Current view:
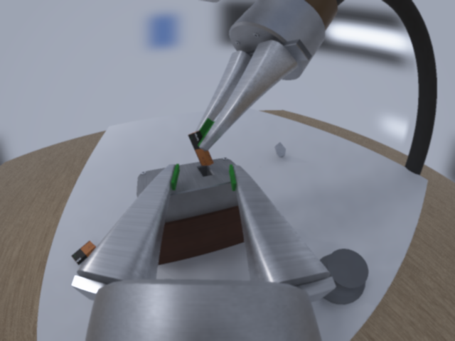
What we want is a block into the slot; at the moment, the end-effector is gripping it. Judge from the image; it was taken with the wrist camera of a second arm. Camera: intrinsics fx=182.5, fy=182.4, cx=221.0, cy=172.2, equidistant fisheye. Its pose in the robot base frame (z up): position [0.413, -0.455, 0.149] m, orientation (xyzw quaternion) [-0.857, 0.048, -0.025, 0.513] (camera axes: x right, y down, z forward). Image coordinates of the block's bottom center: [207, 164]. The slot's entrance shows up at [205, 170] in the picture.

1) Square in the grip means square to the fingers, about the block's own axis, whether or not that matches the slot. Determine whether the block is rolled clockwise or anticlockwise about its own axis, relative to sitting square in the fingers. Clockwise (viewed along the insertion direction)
Anticlockwise
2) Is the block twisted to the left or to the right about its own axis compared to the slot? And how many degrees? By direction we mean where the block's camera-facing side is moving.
Can't tell exactly from this view: somewhere between 1° right and 29° right. A closer look or another angle would help.
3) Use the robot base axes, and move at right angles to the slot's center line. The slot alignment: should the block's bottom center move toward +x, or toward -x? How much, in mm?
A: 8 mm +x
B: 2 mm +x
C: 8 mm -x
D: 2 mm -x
D
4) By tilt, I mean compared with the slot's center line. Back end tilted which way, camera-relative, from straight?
Away from the camera.
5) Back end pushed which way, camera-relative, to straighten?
Toward the camera.
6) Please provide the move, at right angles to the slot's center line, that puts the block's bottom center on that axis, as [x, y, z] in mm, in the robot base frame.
[-2.3, -5.1, 0.0]
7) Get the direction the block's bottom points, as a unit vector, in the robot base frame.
[0.35, -0.20, -0.92]
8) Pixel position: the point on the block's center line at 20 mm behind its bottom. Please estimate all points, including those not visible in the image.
[198, 144]
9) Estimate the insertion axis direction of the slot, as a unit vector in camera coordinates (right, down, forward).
[0.01, 0.88, 0.47]
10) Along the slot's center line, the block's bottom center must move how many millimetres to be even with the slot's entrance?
3 mm
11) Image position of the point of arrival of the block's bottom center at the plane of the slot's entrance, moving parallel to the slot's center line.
[207, 167]
